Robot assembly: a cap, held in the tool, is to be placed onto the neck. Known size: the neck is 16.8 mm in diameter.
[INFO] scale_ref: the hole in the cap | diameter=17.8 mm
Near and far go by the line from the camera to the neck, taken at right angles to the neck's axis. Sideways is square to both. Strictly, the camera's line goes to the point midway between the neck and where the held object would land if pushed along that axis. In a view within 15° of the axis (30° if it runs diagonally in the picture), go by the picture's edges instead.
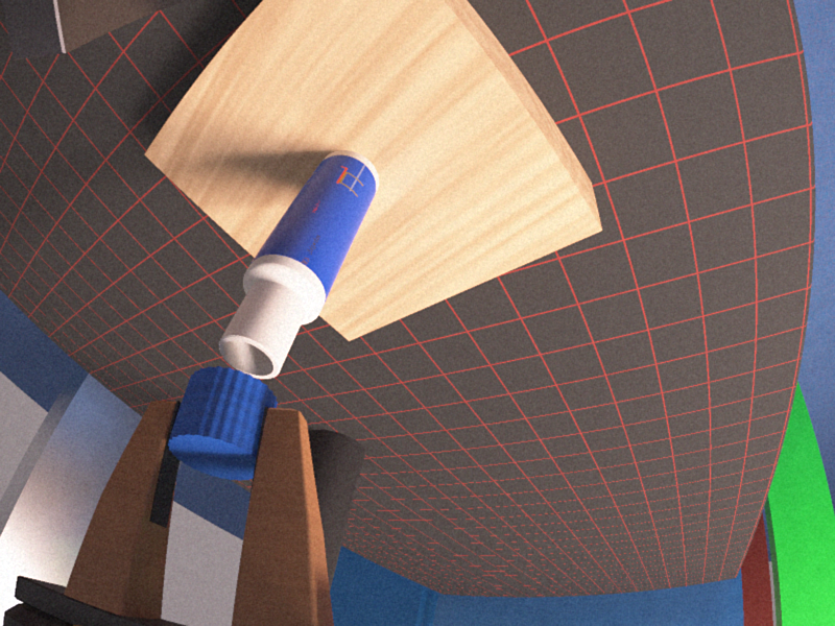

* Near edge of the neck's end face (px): (256, 343)
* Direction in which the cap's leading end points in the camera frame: [0.01, -0.72, 0.69]
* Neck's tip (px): (248, 358)
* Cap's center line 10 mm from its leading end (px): (222, 431)
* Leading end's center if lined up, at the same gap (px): (230, 393)
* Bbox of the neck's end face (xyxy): [218, 336, 279, 379]
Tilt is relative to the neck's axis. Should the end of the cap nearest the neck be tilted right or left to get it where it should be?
right
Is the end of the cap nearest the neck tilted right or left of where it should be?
left
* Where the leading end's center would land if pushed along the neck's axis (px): (249, 359)
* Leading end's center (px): (232, 394)
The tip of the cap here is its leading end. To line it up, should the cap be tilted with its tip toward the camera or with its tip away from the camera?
Tilt it 6° with its tip toward the camera.
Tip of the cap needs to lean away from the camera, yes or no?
No
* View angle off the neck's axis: 60°
